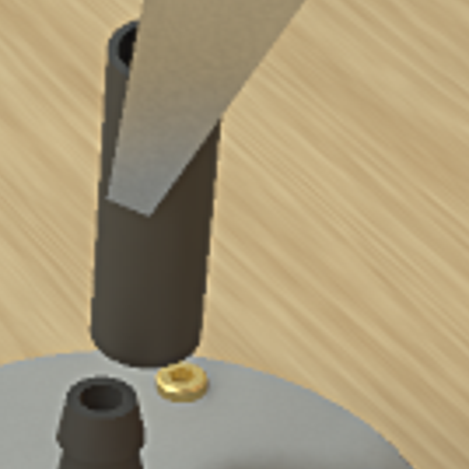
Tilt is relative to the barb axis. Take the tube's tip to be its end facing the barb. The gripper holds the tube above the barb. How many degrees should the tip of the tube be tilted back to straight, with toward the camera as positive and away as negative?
+5°
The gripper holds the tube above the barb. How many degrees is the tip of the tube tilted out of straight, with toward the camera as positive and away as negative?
-5°
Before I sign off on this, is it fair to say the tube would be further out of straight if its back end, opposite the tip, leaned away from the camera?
No
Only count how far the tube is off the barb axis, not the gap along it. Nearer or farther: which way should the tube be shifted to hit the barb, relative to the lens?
Nearer
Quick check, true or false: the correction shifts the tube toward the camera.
True
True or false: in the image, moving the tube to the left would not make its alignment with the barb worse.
True
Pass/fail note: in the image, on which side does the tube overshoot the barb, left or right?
Right
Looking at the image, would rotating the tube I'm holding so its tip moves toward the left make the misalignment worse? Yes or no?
Yes
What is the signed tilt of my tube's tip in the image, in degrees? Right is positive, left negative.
-2°
